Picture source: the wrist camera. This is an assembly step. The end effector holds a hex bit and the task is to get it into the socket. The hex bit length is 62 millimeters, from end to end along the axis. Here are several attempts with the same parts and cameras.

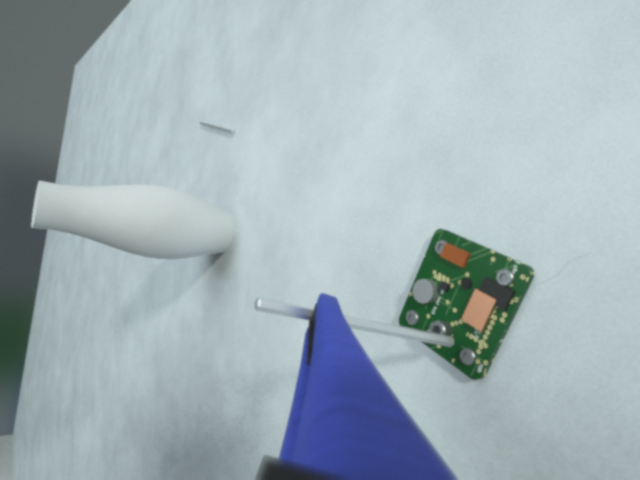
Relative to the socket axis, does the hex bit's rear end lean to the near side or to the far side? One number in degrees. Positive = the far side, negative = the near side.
+8.3

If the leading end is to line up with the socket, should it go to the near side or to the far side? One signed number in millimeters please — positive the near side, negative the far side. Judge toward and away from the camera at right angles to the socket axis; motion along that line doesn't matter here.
-5.0

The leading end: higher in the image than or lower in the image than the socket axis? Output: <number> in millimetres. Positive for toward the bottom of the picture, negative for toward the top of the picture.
+3.5

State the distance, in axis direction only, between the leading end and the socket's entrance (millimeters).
1.1 mm

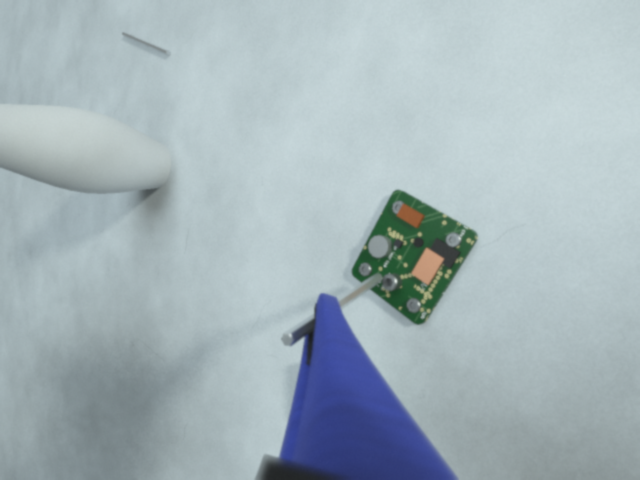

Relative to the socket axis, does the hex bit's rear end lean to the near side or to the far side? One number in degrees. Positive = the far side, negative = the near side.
-9.6

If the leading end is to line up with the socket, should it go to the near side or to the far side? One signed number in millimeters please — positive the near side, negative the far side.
+2.3

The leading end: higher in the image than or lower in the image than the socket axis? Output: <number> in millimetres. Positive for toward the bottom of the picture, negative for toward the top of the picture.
-2.1

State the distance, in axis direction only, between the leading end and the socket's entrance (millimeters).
2.4 mm

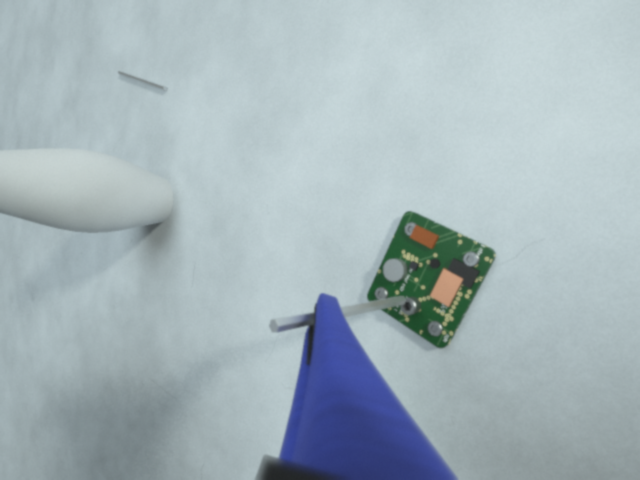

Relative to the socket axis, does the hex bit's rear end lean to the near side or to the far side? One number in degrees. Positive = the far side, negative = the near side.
-0.5

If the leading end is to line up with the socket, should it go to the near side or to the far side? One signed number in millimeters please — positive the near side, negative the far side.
+0.2

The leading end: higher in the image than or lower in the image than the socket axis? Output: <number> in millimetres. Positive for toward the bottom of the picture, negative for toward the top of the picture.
-2.4

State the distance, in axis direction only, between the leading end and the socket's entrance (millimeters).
2.1 mm

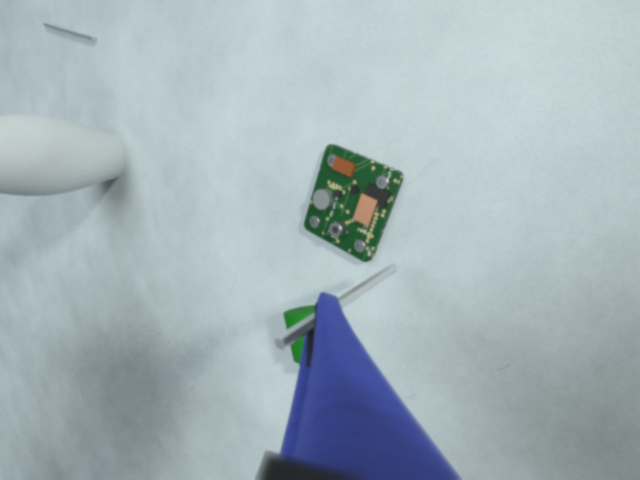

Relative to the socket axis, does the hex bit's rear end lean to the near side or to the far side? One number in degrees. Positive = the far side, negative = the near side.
-1.6

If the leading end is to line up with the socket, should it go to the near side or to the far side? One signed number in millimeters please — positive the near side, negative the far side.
-20.3

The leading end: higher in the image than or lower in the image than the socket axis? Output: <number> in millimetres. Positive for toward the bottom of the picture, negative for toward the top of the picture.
+20.1

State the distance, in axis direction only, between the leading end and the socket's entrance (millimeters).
6.7 mm

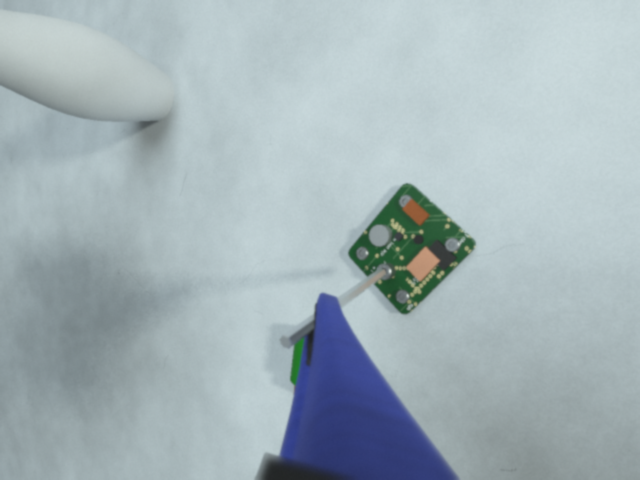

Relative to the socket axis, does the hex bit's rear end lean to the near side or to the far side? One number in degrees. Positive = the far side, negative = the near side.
-4.6

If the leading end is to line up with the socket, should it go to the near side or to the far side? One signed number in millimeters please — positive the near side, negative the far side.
-2.8

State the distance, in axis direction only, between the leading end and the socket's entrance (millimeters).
6.9 mm

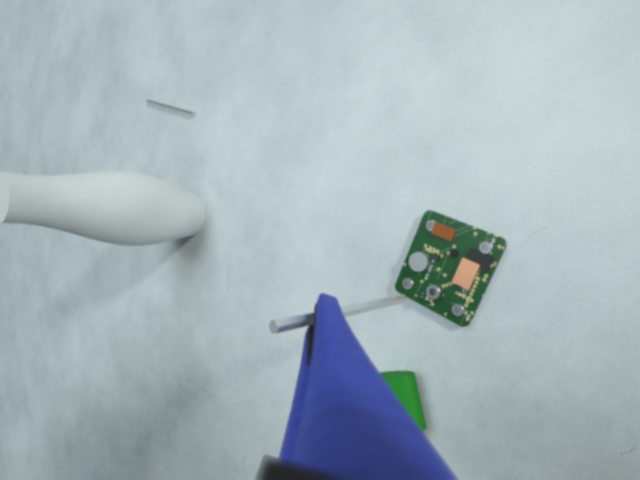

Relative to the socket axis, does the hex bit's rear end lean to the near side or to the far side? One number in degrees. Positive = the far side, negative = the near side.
0.0

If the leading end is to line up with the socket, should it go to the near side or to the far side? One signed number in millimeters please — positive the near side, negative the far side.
0.0

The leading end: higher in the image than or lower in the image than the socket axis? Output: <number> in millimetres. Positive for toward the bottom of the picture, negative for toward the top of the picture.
0.0

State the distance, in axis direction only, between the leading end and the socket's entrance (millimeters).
26.7 mm
